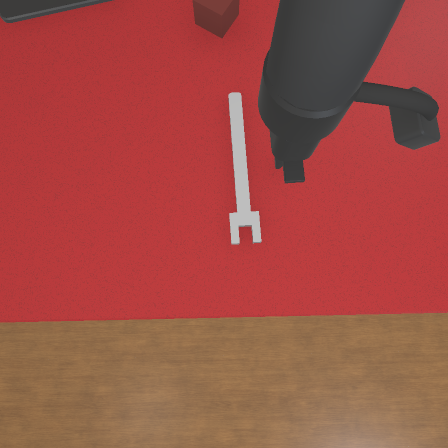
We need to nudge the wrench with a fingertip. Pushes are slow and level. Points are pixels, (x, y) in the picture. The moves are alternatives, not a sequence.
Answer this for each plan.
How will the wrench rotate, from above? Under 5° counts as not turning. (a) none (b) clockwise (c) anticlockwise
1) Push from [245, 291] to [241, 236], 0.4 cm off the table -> a
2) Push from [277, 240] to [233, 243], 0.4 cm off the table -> b
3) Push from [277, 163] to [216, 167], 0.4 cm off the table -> c
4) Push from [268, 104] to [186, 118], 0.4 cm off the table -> c
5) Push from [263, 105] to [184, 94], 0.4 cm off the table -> c
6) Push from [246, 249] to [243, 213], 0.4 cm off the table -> a
